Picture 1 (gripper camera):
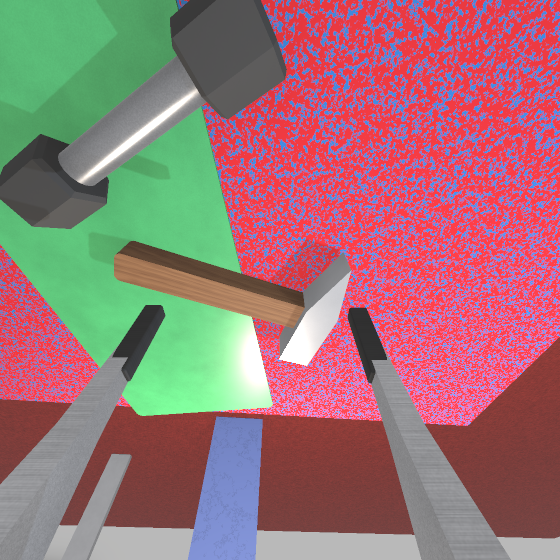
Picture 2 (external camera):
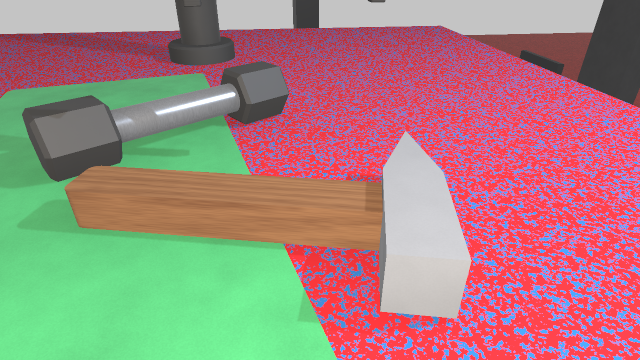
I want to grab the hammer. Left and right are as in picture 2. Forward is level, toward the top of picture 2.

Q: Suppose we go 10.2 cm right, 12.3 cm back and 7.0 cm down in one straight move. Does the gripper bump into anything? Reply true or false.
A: false
